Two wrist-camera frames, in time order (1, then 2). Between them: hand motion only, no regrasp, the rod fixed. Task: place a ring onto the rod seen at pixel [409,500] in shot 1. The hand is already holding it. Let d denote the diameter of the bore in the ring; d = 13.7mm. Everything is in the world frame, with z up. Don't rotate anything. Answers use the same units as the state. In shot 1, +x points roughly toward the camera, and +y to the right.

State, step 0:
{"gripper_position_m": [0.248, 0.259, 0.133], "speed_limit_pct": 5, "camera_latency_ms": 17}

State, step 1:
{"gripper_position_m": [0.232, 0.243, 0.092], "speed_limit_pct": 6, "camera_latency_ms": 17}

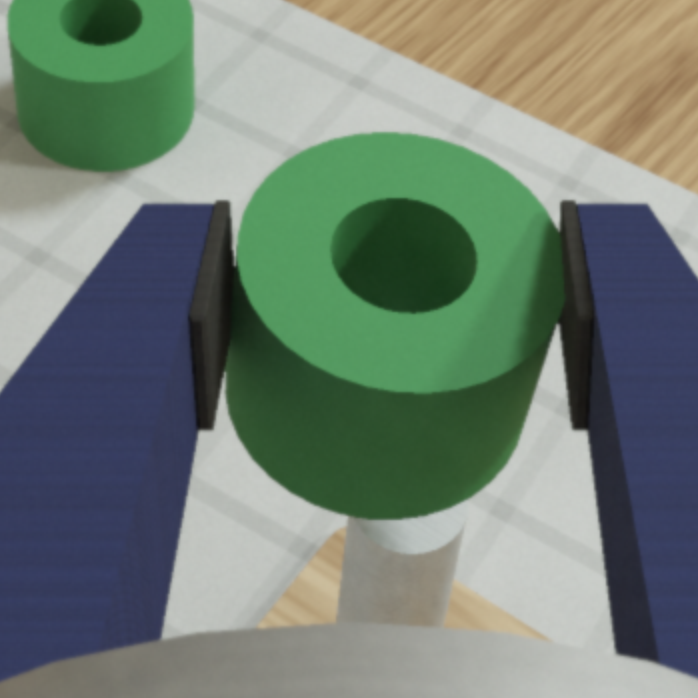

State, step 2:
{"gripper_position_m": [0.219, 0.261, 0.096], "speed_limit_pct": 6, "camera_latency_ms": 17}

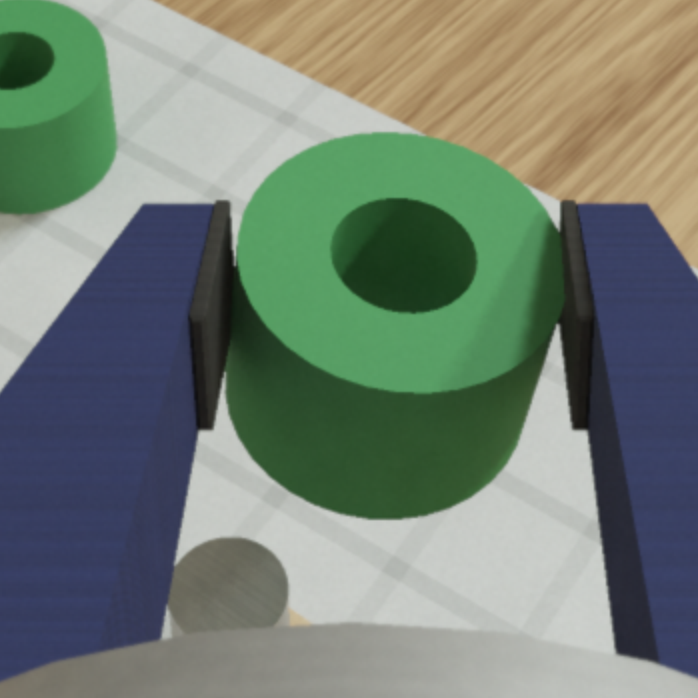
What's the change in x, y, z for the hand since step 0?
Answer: [-0.029, 0.002, -0.037]
